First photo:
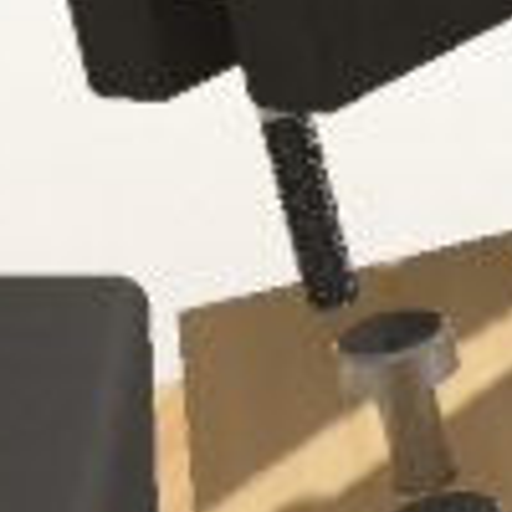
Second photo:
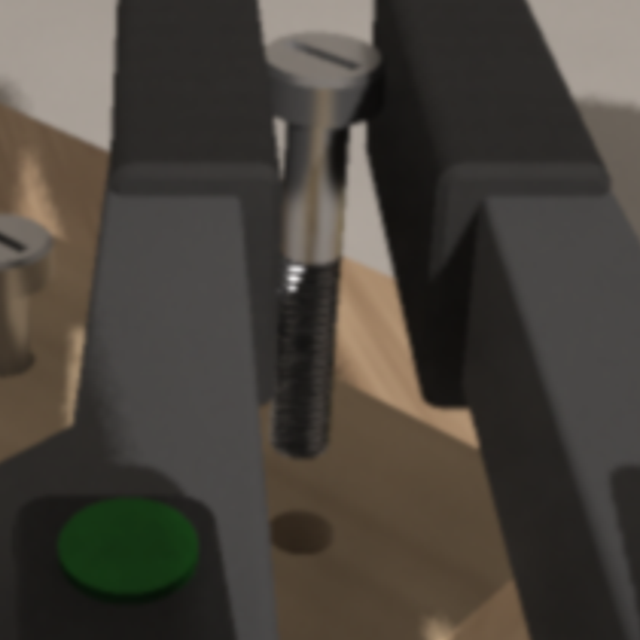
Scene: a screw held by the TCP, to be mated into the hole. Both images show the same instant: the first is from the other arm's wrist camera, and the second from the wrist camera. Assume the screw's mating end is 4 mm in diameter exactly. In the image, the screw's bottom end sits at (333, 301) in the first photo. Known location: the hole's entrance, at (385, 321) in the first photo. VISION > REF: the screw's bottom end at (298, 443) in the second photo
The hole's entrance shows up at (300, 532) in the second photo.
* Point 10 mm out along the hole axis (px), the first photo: (355, 193)
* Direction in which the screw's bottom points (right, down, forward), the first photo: [0.23, 0.88, 0.42]
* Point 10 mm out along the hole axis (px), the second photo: (306, 401)
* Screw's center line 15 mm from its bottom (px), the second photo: (311, 242)
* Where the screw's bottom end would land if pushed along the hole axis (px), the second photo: (297, 488)
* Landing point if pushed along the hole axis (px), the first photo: (344, 347)

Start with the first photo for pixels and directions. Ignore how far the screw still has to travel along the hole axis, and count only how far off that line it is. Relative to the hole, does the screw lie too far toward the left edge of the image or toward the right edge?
It lies too far toward the left edge.

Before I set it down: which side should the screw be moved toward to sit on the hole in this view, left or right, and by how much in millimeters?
Right, 3.3 millimeters

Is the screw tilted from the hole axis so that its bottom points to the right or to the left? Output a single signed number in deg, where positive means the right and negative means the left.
1
